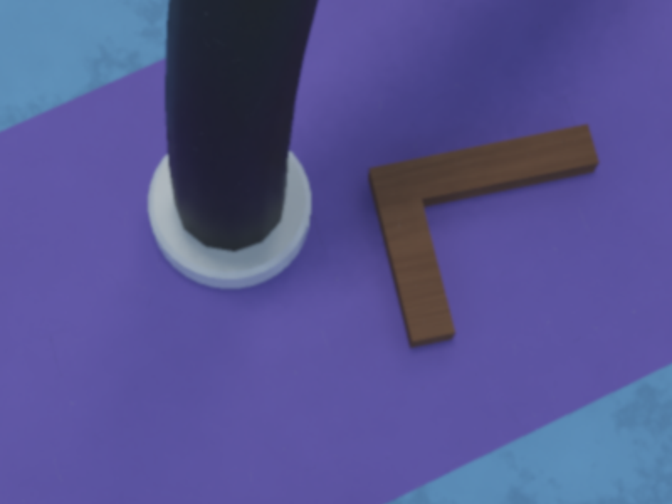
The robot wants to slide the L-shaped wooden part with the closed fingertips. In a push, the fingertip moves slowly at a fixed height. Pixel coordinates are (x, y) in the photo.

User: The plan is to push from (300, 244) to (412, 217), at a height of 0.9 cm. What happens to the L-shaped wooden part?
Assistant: It slides along with almost no turn.
